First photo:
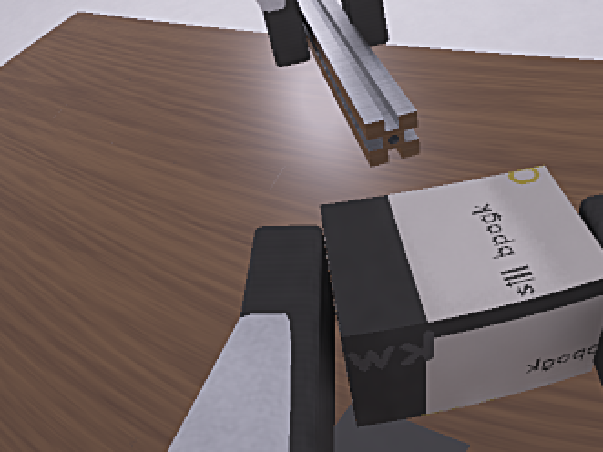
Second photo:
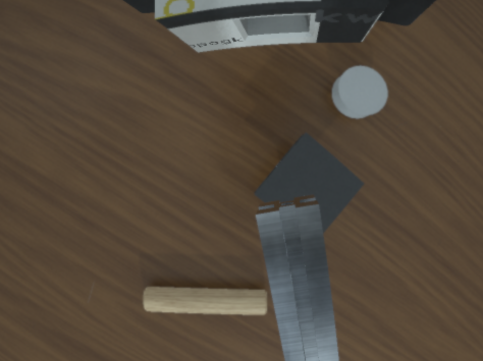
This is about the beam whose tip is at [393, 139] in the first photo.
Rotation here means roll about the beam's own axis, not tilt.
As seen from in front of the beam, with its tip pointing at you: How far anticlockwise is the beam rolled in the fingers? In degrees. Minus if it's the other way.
-4
